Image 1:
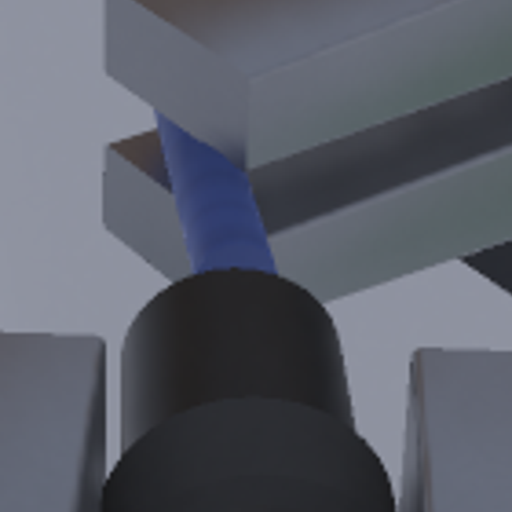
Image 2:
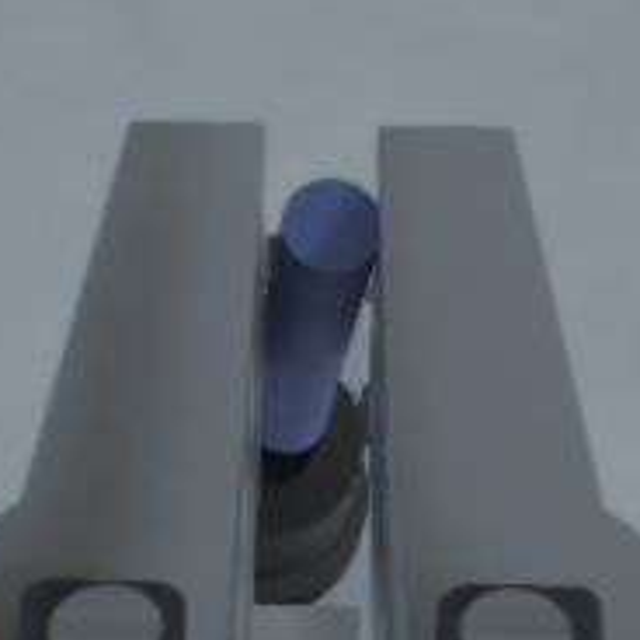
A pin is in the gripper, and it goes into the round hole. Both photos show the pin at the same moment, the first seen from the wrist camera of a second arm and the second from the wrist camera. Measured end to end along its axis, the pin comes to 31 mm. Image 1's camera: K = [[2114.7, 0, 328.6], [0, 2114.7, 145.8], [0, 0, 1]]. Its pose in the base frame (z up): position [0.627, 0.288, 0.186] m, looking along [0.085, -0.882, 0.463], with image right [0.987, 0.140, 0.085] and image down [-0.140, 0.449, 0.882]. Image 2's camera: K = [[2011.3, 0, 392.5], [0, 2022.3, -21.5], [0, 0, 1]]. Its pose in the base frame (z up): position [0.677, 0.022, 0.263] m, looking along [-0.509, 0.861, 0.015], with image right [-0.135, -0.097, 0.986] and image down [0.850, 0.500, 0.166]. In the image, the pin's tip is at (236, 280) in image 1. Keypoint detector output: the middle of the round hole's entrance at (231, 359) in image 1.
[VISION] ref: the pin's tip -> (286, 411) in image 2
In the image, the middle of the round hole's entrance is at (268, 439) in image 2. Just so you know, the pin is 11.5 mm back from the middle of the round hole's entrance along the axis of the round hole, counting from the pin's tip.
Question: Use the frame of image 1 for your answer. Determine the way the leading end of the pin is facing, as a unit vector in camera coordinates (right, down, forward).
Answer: [0.17, 0.42, -0.89]
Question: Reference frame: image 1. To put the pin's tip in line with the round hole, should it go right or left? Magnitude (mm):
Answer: 0.9 mm left
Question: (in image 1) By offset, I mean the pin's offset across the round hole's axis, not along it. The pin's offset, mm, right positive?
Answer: 0.9 mm
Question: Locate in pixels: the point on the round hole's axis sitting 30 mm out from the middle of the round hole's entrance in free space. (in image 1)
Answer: (210, 144)
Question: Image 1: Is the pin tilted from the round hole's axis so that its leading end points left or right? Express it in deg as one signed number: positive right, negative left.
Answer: 5
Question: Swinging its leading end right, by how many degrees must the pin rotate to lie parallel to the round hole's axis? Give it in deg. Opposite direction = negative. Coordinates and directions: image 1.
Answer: -5
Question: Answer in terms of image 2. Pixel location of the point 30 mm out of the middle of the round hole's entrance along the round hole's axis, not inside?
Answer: (279, 312)
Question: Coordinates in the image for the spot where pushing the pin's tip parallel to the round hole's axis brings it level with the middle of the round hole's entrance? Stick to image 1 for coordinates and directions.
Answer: (246, 372)
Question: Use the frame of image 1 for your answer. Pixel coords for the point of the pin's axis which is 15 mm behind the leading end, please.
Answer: (211, 187)
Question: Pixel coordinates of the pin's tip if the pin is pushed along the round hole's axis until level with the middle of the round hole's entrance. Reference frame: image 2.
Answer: (281, 453)
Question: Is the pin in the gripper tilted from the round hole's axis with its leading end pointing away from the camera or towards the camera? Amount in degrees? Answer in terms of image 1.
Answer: 3 degrees towards
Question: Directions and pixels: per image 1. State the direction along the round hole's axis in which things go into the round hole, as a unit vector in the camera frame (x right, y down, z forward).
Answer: [0.09, 0.47, -0.88]
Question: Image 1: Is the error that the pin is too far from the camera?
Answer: Yes
